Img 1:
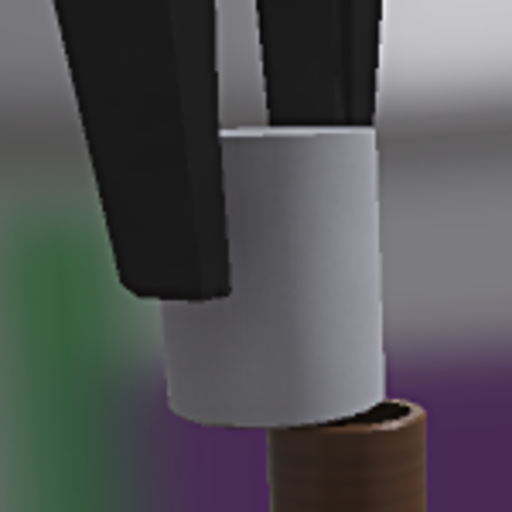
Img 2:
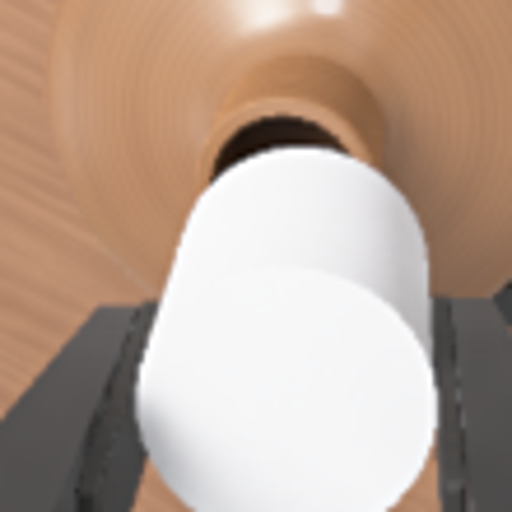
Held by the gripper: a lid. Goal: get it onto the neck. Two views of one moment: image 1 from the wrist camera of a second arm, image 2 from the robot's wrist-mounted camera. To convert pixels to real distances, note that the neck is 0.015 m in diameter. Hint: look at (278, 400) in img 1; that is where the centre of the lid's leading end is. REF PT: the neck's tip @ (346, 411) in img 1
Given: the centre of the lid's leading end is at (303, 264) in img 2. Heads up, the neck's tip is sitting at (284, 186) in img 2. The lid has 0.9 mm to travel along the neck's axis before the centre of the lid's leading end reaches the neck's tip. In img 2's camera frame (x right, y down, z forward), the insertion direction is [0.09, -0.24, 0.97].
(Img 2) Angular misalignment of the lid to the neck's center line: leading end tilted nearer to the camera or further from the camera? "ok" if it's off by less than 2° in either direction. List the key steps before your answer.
If it were straight, the lid would be seen about 24° from end-on
It's seen about 23° from end-on
Its tail end leans 24 - 23 = 1° nearer to the camera, so its leading end points further from the camera
Final answer: ok
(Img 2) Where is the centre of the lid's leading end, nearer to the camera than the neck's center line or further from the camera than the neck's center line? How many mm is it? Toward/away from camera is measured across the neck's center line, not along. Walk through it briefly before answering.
Img 2: leading end at (303, 264), neck at (284, 186)
Img 1: leading end at (278, 400), neck at (346, 411)
Let g be the gap along the axis, d the offset away from img 2's camera, and s the offset to the right in img 2
s ≈ 3.3 mm
In img 2 it looks 5.6 mm out along the axis: 0.37 g + 0.93 d - 0.03 s = 5.6
In img 1 it looks 1.2 mm out along the axis: 0.98 g + 0.14 d - 0.14 s = 1.2
Solving: g = 0.9 mm, d = 5.8 mm
Final answer: 5.8 mm further
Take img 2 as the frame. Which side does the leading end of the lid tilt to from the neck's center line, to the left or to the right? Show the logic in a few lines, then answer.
Leading end at (303, 264)
20 mm back along its center line: (289, 376)
If it were straight, that would be at (273, 380)
The difference has a component of 14.2 px to the right
At about 14.28 px/mm, that's 14.2 / 14.28 = 1.0 mm
Its tail end leans asin(1.0 / 20) = 3° that way, so its leading end points to the left
Final answer: left
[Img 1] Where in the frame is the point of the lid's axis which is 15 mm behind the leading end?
(268, 240)
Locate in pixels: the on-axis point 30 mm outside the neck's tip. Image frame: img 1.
(336, 75)
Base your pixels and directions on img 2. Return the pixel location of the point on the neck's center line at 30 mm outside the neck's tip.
(229, 354)
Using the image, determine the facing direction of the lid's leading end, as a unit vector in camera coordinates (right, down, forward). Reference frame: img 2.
[0.04, -0.22, 0.97]
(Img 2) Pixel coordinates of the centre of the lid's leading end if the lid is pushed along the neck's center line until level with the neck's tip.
(305, 260)
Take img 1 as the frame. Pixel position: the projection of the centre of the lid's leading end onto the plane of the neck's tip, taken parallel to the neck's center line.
(278, 409)
